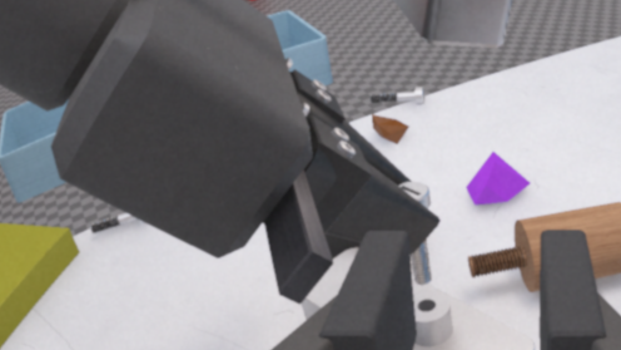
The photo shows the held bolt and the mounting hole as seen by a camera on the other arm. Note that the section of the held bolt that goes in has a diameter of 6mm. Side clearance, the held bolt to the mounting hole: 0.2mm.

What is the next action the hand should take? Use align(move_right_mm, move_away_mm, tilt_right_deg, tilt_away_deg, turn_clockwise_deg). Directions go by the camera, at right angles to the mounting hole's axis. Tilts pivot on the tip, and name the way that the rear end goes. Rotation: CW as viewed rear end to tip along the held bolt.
align(-0.1, 0.0, 0, 0, 0)
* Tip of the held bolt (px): [423, 279]
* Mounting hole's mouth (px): [426, 305]
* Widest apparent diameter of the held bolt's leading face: 17 px
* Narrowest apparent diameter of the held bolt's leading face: 11 px
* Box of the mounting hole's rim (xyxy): [417, 299, 436, 311]
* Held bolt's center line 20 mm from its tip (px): [416, 231]
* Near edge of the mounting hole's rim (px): [427, 311]
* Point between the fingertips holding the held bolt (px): [418, 223]
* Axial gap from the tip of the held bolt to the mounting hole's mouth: 11 mm
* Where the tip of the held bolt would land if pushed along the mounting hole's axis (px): [427, 305]
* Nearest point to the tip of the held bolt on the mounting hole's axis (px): [422, 279]
